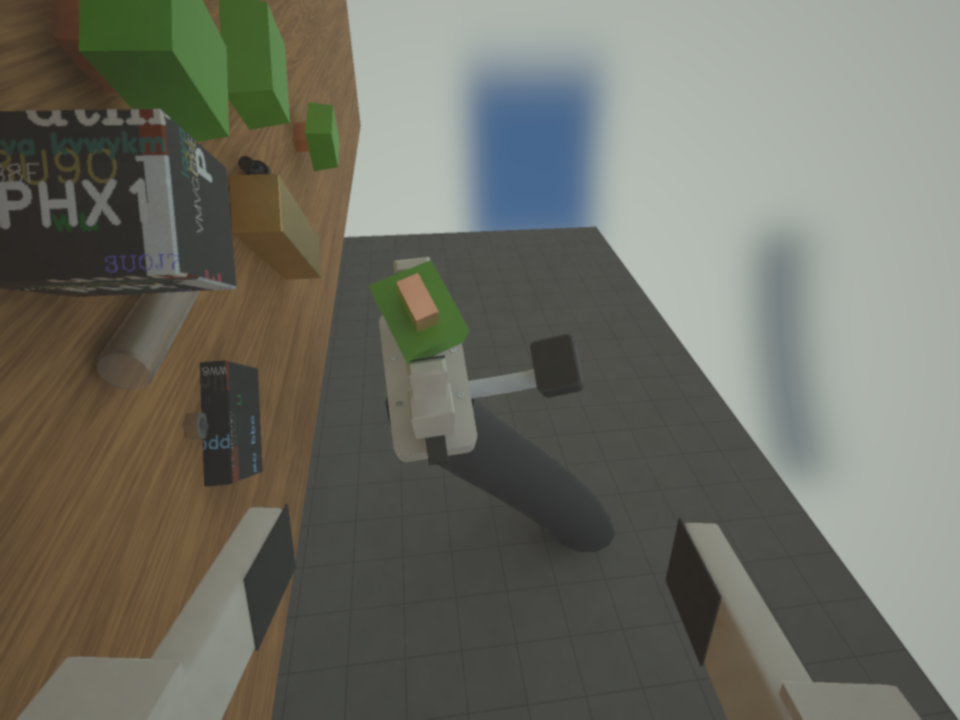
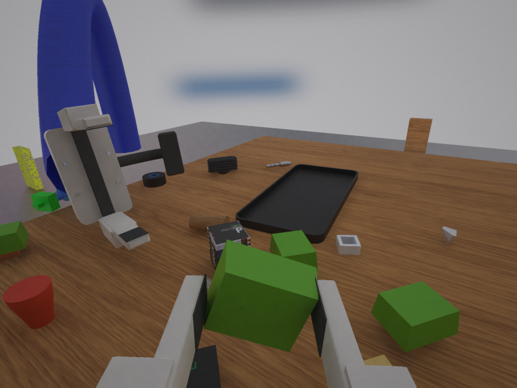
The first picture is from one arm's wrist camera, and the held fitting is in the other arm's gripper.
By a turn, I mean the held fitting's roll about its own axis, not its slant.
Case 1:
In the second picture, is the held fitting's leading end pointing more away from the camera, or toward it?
away
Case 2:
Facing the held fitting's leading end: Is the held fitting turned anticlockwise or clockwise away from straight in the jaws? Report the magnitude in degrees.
anticlockwise, 17.8 degrees
